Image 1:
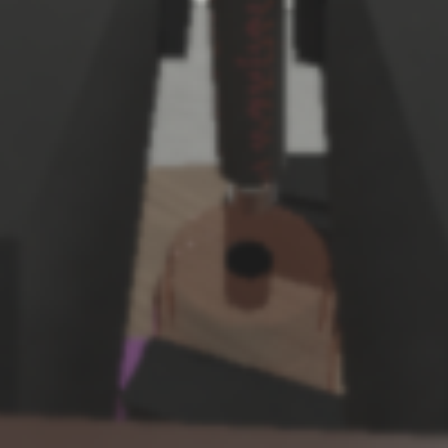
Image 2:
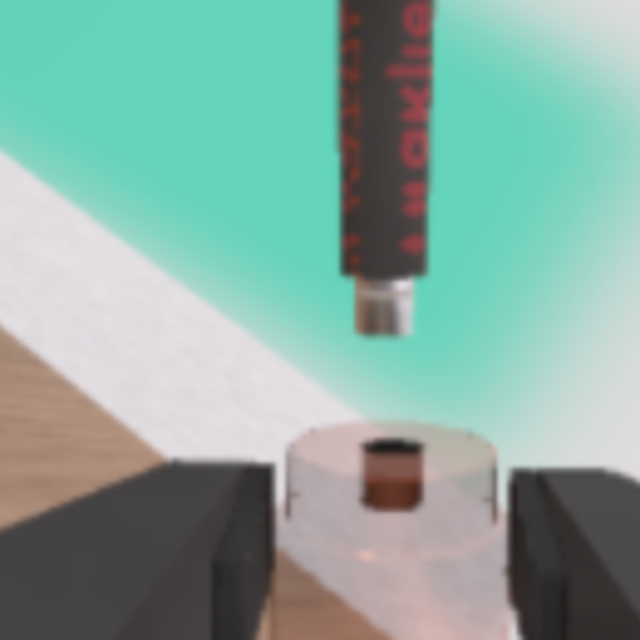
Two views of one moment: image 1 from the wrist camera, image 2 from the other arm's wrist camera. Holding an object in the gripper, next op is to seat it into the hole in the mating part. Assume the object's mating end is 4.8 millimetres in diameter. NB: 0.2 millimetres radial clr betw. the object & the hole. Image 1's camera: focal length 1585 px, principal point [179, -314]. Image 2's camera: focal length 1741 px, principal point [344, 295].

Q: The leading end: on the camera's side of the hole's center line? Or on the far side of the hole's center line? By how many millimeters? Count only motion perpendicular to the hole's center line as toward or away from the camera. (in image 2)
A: 0.5 mm to the camera's side
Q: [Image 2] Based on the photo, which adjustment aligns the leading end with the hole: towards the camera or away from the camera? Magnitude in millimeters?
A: 0.5 mm away
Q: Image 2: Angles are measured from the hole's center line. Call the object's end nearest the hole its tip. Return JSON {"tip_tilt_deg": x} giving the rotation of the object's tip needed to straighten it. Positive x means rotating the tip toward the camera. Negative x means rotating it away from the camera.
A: {"tip_tilt_deg": -2}
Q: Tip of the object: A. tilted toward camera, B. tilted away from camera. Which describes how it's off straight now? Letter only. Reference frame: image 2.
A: A
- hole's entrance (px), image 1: [248, 259]
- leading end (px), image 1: [252, 199]
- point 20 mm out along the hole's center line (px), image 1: [253, 119]
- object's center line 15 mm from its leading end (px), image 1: [249, 89]
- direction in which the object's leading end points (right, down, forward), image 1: [0.04, 0.89, 0.45]
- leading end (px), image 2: [383, 333]
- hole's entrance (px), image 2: [392, 446]
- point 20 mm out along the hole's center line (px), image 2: [397, 214]
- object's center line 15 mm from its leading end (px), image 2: [384, 153]
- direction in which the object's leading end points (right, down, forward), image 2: [0.00, 0.99, 0.15]
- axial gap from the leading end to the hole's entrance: 10.0 mm
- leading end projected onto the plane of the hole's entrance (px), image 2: [380, 448]
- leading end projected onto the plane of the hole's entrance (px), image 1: [249, 267]
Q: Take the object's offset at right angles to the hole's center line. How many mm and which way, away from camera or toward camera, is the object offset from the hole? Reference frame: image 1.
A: 1.1 mm toward the camera.
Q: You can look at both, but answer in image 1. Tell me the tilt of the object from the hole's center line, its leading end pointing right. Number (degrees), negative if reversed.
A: 3
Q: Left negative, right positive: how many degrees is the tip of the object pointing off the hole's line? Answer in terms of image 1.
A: 3°
